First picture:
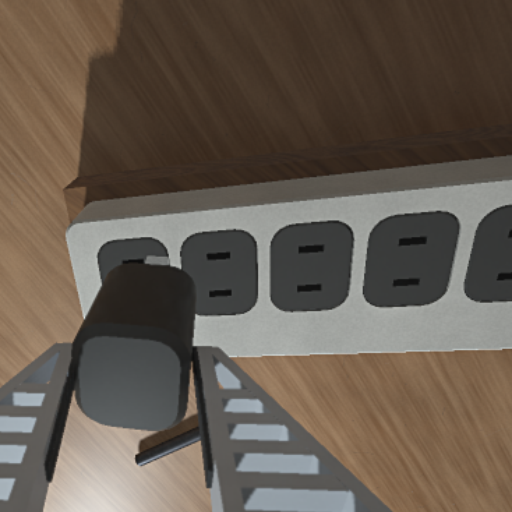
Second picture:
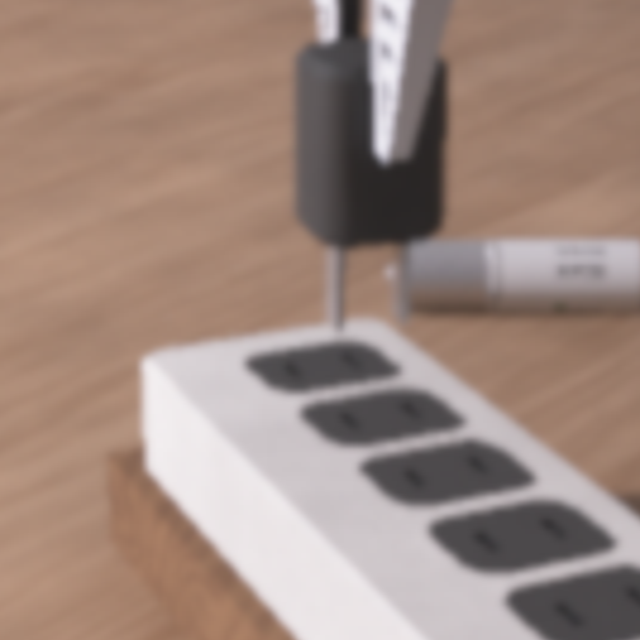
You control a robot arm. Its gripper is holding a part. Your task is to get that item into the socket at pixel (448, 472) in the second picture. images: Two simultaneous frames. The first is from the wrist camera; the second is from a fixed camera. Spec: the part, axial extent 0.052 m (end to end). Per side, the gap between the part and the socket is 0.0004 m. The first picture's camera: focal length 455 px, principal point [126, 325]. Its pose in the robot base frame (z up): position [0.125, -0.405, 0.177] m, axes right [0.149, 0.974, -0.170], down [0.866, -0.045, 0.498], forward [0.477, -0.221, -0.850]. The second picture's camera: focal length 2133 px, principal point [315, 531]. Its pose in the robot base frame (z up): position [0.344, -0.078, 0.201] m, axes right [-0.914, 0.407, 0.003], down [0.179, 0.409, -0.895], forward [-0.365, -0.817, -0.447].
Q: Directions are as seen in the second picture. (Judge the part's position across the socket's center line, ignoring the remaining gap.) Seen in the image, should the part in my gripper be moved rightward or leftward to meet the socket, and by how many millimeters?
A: Rightward, 15.4 mm

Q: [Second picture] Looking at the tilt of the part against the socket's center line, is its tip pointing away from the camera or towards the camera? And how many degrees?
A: 0.0°

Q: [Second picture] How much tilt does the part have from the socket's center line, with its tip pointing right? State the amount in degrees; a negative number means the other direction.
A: 0.0

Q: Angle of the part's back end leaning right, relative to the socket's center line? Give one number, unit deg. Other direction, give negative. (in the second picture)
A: 0.0

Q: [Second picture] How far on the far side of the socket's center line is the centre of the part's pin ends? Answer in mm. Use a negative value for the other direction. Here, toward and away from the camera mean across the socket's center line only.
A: 42.2

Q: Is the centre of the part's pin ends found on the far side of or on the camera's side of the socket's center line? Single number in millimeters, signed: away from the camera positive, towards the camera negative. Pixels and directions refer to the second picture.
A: 42.2

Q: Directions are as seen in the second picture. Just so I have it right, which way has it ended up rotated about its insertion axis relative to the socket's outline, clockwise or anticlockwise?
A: Clockwise

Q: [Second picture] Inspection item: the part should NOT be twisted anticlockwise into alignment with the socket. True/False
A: False
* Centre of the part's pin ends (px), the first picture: [157, 278]
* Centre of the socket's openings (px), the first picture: [310, 268]
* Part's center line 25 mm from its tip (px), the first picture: [146, 319]
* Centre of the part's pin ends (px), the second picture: [367, 323]
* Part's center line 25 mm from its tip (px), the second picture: [369, 196]
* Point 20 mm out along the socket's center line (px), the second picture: [451, 365]
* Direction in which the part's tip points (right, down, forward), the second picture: [0.00, 0.89, 0.45]
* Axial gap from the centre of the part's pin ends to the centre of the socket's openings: 11.3 mm
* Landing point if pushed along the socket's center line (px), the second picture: [367, 378]
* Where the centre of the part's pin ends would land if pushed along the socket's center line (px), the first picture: [161, 263]
